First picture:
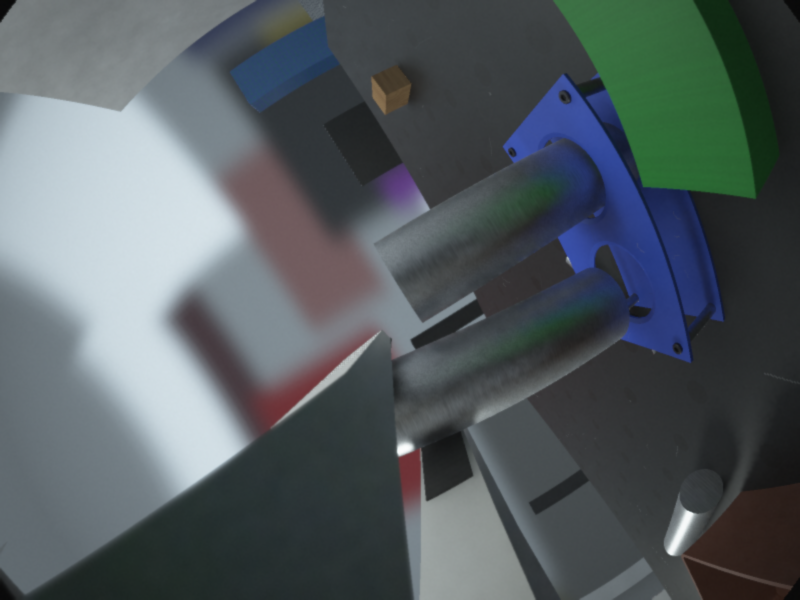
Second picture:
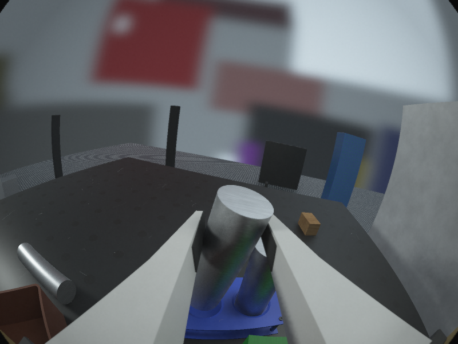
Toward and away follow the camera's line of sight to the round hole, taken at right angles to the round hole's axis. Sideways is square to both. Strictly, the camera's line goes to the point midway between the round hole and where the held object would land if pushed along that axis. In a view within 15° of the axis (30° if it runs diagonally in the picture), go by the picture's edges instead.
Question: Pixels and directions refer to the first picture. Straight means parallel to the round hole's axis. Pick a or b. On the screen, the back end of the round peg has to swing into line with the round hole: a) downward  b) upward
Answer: a

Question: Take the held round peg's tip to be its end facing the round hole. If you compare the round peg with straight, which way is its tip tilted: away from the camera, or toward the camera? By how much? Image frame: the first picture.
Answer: Away from the camera, 8.6 degrees

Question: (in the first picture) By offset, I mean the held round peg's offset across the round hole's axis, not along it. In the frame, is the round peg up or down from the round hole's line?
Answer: It's down from the line in the frame.

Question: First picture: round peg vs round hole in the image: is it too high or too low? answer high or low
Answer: low
